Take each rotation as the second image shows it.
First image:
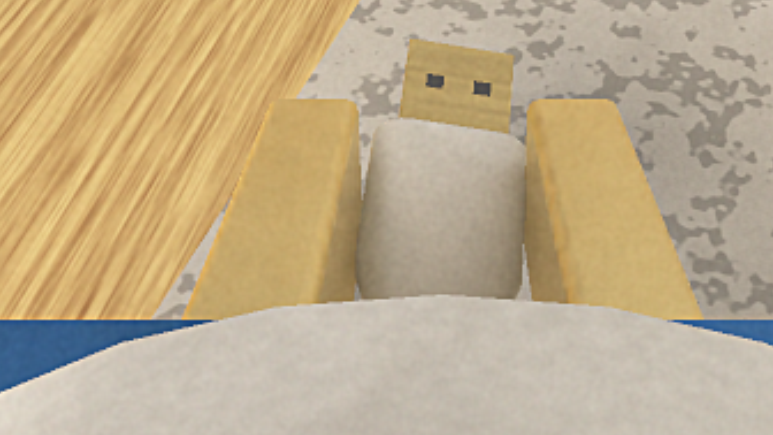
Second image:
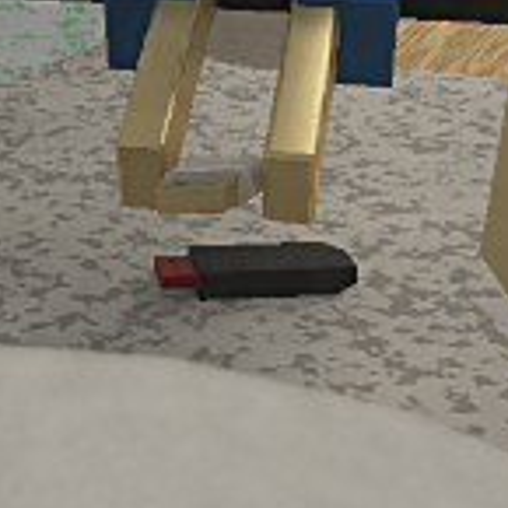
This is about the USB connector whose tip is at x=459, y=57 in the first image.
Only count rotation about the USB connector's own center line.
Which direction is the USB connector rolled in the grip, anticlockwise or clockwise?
anticlockwise
